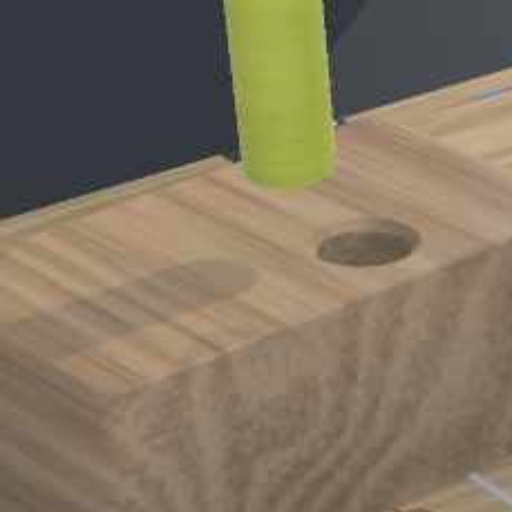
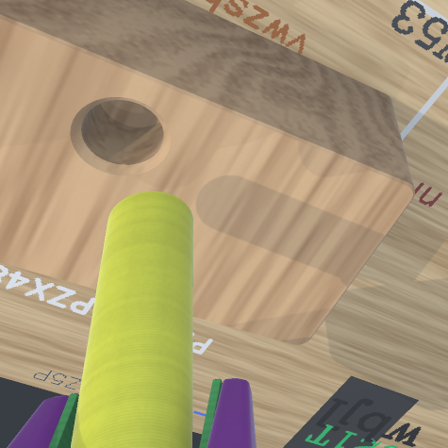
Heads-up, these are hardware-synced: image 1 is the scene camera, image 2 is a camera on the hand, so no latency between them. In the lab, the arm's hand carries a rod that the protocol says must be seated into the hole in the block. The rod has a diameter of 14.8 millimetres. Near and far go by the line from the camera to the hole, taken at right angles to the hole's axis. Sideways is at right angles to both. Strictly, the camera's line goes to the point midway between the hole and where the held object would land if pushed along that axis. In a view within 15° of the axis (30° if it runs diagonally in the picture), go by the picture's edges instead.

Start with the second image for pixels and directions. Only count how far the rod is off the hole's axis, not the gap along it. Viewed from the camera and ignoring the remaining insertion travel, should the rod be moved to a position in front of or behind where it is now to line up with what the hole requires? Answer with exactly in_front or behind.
in_front

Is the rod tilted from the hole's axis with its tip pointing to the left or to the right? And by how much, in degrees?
Left, 6.2°

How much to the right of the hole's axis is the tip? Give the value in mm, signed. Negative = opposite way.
9.8

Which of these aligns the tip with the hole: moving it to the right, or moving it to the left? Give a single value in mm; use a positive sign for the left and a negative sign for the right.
9.8
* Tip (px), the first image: [289, 165]
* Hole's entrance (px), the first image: [363, 242]
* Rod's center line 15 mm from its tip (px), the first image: [280, 79]
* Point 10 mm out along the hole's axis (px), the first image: [362, 184]
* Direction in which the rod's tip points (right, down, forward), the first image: [0.12, 0.80, 0.59]
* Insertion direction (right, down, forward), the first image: [0.07, 0.86, 0.51]
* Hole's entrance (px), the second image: [121, 137]
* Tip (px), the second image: [151, 223]
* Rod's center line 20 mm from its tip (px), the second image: [144, 304]
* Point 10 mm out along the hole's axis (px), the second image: [109, 167]
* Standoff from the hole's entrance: 15.0 mm
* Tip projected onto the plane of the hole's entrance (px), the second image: [164, 174]
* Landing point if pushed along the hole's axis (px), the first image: [293, 252]
